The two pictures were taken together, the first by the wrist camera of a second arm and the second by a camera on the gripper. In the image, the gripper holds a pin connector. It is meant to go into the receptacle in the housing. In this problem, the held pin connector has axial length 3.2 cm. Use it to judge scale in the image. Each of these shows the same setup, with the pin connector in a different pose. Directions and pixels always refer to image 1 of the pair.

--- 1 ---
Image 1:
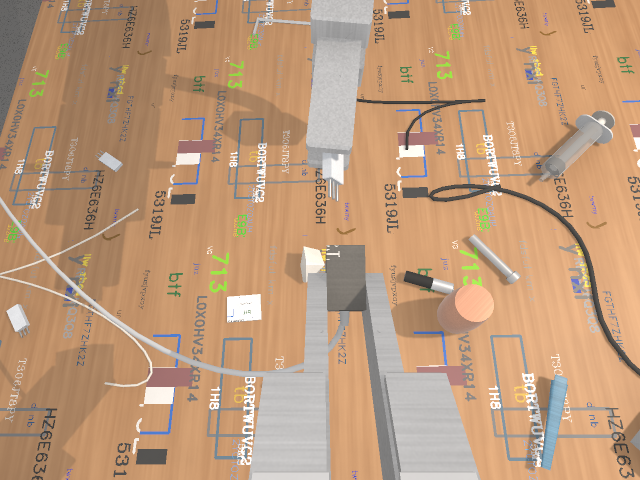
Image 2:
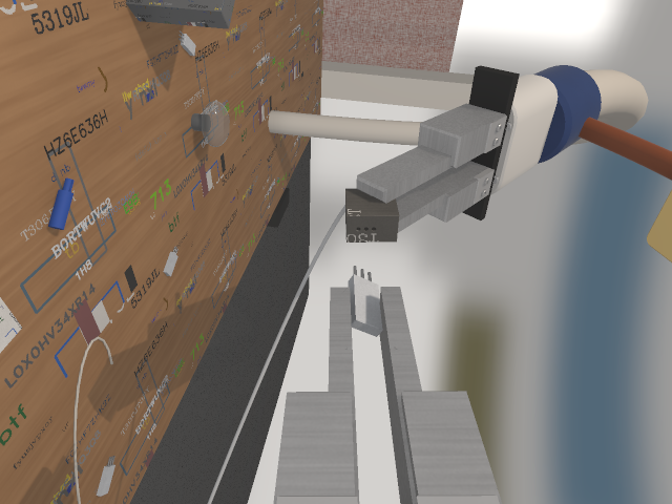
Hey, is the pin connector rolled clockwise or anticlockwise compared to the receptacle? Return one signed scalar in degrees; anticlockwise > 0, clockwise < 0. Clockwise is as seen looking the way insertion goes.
-30
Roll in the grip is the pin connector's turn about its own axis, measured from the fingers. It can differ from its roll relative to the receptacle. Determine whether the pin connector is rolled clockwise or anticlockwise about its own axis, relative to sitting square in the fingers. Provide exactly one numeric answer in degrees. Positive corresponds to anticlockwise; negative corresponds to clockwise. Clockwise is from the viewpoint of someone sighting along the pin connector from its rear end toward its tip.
-30

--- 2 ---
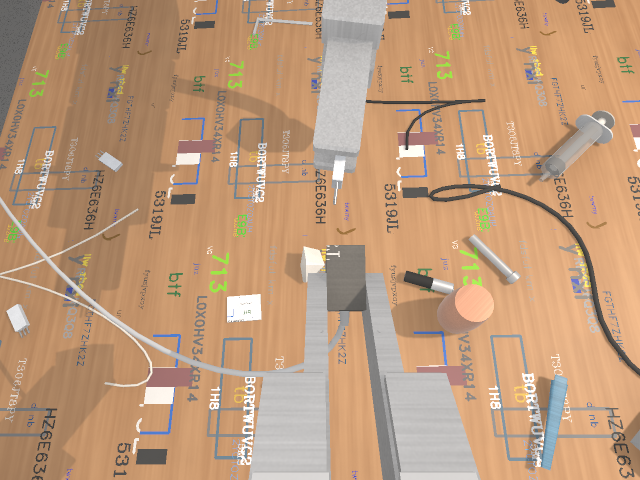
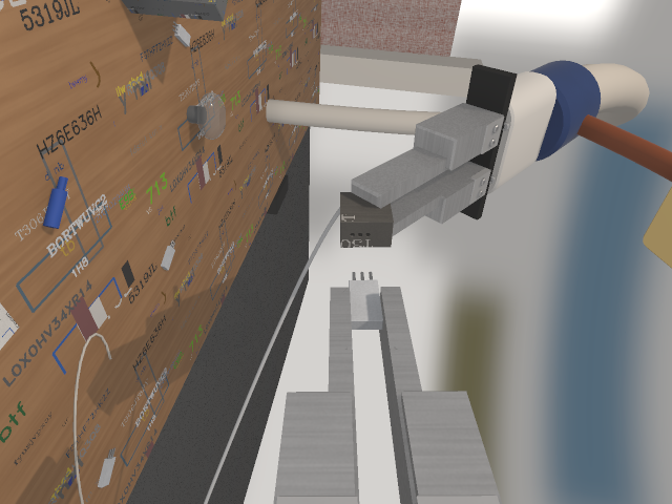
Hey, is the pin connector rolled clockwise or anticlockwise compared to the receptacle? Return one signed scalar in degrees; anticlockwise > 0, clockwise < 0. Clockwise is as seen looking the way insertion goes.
0
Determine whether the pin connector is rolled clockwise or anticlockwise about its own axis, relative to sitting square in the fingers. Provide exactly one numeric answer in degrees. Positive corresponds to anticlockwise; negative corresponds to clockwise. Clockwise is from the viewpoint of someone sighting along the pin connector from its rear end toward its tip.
0

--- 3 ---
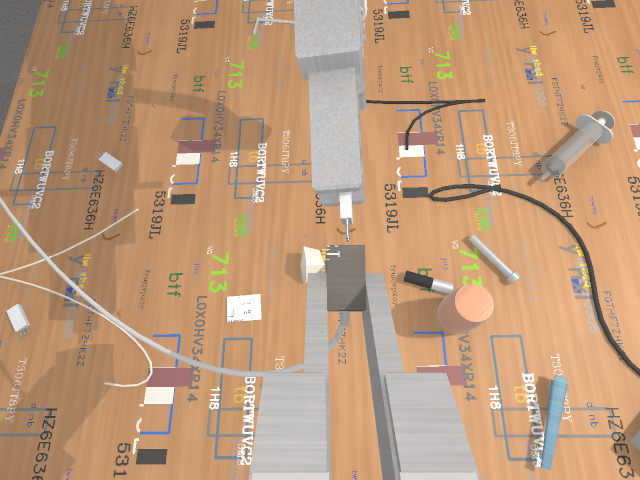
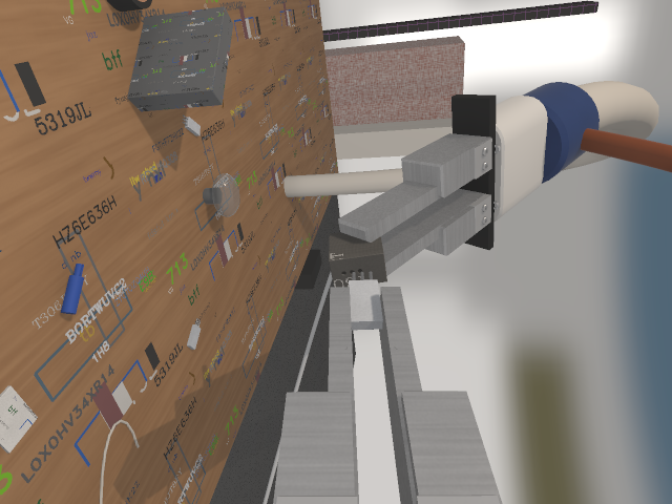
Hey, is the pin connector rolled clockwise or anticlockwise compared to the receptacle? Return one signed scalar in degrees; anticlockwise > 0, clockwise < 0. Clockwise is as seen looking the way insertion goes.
-7
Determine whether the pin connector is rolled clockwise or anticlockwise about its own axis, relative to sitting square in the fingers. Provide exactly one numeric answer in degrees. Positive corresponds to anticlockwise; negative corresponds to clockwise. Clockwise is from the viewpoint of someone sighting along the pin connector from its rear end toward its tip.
2

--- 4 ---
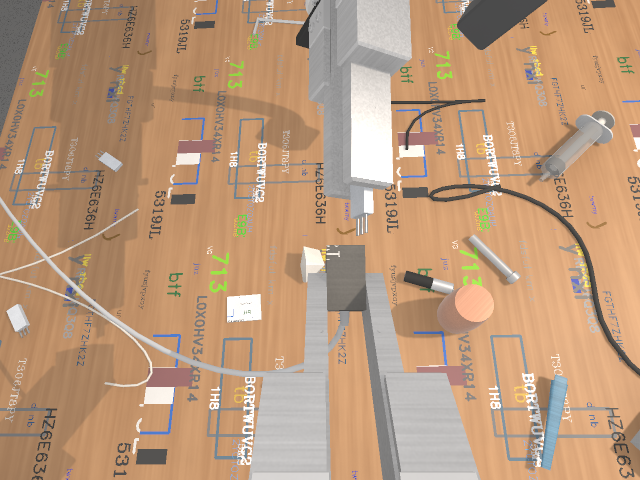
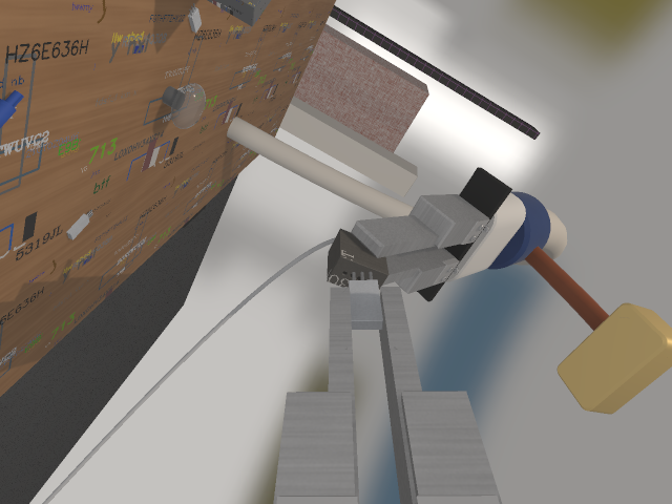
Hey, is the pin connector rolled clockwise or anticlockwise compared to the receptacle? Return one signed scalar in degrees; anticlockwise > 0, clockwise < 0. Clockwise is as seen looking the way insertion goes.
25
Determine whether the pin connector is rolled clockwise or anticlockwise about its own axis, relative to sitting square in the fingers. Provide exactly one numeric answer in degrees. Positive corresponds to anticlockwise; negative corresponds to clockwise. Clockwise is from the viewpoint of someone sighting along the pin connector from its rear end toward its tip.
0

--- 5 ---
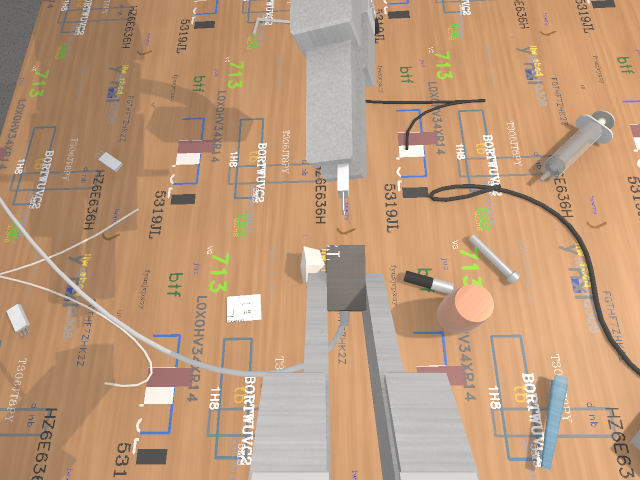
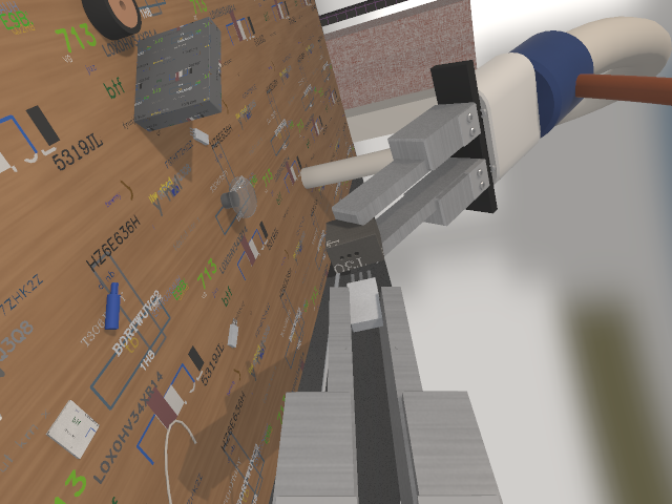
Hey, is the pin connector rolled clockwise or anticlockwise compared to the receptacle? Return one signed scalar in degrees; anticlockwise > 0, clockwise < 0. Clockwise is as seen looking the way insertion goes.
-5
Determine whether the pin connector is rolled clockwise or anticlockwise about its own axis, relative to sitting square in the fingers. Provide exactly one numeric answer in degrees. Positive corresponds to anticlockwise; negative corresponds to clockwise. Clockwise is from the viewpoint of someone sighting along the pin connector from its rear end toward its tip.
14

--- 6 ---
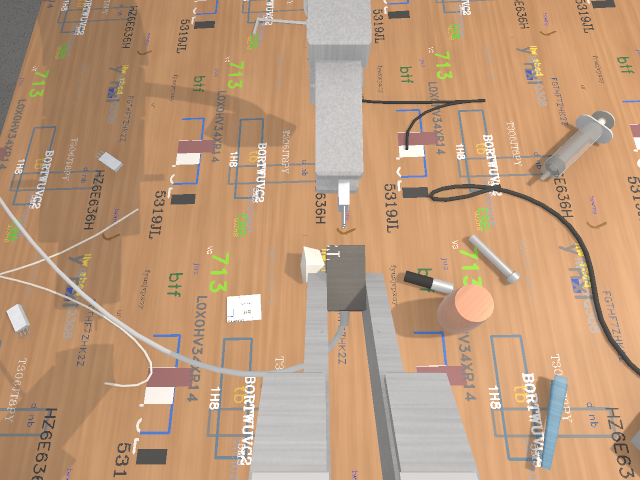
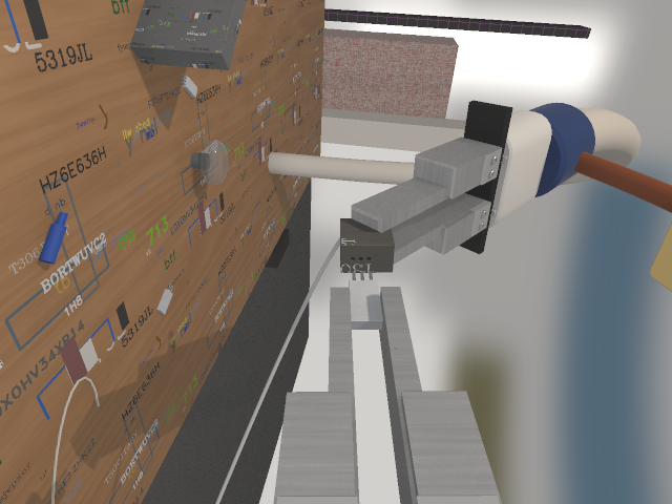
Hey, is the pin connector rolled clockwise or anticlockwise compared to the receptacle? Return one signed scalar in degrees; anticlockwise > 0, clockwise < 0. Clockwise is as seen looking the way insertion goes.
0
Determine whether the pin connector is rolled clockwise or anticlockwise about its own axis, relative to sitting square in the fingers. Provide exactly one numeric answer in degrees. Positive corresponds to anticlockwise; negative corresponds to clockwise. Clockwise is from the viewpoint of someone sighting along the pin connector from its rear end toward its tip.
0
